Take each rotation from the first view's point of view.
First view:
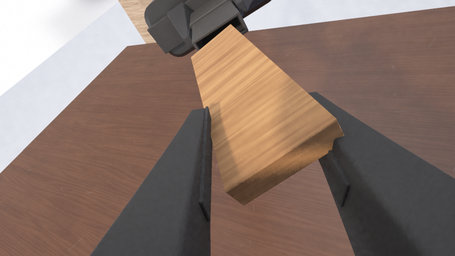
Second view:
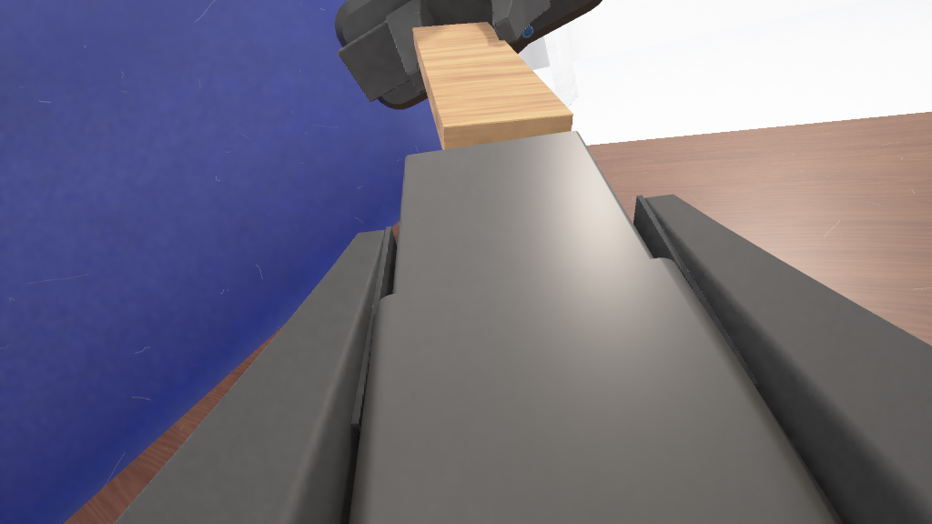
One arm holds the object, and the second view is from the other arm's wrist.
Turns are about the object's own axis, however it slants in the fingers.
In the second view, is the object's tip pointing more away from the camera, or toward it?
toward
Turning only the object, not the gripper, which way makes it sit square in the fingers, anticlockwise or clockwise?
clockwise
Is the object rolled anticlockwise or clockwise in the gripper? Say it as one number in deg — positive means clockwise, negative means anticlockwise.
-26
